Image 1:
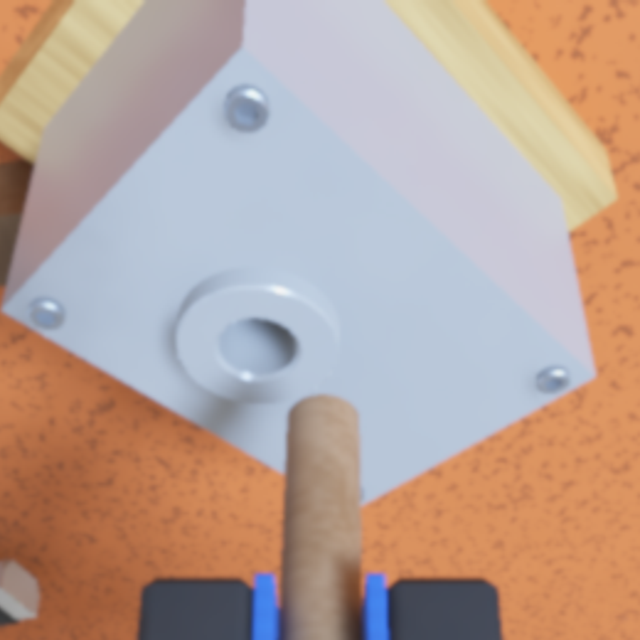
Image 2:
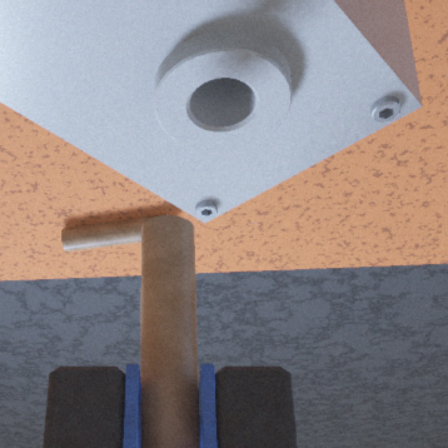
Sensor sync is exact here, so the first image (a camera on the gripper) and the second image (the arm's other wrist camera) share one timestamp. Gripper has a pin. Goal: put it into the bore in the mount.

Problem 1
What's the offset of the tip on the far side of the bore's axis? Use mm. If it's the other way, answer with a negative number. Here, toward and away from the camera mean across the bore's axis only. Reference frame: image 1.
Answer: -10

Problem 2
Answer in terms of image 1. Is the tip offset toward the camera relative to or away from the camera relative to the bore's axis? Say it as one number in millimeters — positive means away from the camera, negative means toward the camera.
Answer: -10

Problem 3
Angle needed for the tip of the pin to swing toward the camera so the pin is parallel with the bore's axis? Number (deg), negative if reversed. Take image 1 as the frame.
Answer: 2.8

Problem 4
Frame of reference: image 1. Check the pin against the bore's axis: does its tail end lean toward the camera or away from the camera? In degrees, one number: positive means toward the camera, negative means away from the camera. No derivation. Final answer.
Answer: 2.8

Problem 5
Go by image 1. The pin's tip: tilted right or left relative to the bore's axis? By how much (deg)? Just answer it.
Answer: right, 0.8°

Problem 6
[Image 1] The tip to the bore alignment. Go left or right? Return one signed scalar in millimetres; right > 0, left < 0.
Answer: -11

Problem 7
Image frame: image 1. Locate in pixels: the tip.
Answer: [323, 420]

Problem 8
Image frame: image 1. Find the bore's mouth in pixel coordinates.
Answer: [257, 350]

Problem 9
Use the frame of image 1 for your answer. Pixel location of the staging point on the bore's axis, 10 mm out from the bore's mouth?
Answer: [255, 396]

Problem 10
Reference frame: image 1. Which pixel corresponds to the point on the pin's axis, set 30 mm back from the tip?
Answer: [320, 592]

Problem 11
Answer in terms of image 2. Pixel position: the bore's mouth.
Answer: [222, 106]

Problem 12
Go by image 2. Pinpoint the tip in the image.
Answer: [167, 229]

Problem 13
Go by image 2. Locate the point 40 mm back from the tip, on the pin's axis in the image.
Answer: [170, 423]

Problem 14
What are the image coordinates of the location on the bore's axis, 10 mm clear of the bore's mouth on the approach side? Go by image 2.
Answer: [224, 147]

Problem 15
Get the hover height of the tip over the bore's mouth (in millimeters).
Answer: 23 mm

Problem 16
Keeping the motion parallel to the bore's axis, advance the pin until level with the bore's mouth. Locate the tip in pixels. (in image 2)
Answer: [167, 138]

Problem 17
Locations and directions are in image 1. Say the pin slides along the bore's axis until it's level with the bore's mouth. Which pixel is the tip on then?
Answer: [322, 309]
